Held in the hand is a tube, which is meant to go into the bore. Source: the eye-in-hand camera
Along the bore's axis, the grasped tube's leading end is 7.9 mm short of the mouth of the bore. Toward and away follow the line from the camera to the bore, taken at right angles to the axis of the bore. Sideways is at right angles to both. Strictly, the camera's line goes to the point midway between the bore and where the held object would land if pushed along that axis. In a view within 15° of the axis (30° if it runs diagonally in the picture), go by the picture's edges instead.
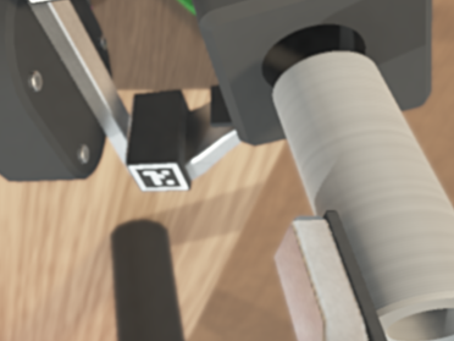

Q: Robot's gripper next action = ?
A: It's lined up and straight, so guide it straight in.
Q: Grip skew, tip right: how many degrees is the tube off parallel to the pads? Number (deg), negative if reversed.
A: 0
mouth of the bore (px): [313, 60]
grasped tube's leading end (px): [324, 87]
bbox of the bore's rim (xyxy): [261, 23, 365, 93]
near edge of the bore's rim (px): [299, 29]
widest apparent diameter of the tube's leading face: 108 px
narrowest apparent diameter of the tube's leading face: 62 px
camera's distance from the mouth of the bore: 15.2 cm
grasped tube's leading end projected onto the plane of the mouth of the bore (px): [313, 60]
